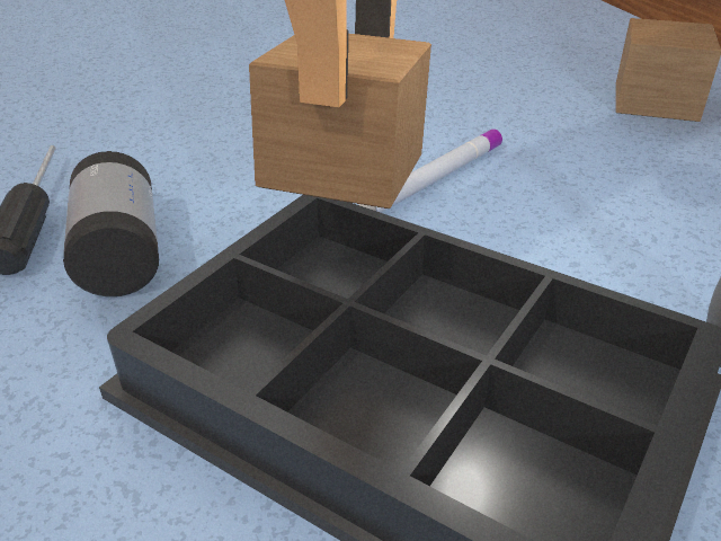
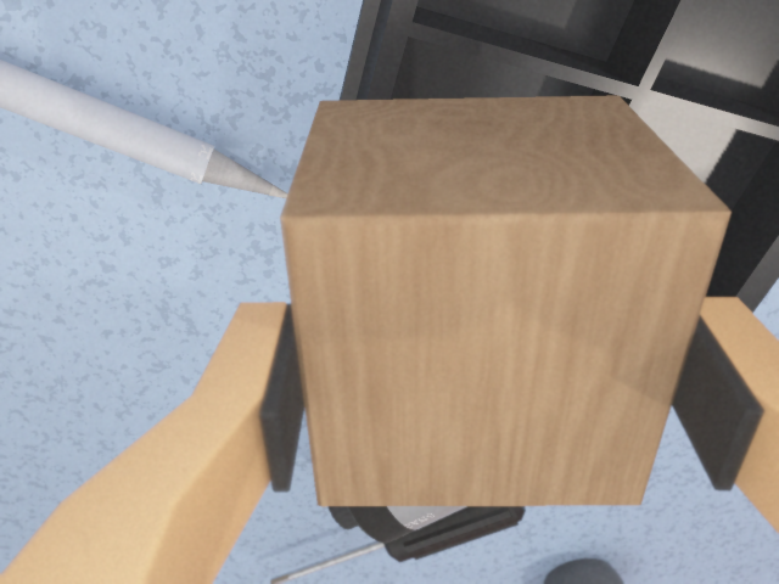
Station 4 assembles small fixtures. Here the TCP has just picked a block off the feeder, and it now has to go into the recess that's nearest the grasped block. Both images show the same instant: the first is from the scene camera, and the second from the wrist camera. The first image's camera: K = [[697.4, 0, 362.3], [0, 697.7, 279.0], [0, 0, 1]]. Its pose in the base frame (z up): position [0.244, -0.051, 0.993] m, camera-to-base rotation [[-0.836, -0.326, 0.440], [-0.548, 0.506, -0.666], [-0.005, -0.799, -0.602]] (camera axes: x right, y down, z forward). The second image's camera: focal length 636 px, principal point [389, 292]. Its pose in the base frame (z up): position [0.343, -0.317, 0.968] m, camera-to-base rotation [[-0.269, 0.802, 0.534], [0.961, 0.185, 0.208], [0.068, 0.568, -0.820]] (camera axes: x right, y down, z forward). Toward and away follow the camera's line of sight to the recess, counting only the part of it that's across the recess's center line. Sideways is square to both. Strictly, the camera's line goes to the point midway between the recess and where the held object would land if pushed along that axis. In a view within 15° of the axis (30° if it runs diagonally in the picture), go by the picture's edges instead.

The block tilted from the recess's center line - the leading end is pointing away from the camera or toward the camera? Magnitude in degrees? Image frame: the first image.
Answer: 4° toward
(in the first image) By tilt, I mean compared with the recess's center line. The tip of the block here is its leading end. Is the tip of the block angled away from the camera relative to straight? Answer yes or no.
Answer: no
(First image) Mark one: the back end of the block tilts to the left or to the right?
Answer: right
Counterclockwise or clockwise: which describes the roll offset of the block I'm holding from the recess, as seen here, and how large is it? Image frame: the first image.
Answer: Counterclockwise, 17°.
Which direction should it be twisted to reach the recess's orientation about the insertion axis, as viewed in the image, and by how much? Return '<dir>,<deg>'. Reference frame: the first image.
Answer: clockwise,17
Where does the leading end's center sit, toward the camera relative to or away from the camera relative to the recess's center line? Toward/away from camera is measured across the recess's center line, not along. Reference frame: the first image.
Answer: Away
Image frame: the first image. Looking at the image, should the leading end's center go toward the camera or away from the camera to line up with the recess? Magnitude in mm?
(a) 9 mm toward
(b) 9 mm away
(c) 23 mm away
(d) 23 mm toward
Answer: a
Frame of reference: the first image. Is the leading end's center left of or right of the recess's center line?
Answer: Right
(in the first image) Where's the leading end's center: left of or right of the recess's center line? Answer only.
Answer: Right
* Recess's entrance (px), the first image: [330, 243]
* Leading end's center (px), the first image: [343, 171]
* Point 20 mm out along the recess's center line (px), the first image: [329, 205]
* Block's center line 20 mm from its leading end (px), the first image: [344, 127]
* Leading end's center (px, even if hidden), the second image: [462, 228]
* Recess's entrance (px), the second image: [482, 178]
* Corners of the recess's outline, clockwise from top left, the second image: [408, 36], [632, 99], [539, 288], [348, 249]
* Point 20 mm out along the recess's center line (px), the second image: [497, 213]
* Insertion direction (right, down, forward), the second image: [-0.07, -0.57, 0.82]
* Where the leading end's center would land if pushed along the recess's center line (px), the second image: [442, 169]
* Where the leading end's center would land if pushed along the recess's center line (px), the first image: [344, 232]
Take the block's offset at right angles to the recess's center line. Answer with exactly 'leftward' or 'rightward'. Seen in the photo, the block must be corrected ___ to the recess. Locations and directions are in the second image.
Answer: rightward
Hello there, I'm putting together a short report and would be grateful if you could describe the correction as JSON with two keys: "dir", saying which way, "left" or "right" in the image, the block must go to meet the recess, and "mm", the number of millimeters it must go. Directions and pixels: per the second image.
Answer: {"dir": "right", "mm": 9}
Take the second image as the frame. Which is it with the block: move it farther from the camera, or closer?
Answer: Move it farther from the camera, 7 mm.
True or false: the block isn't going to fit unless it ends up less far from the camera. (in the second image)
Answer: False
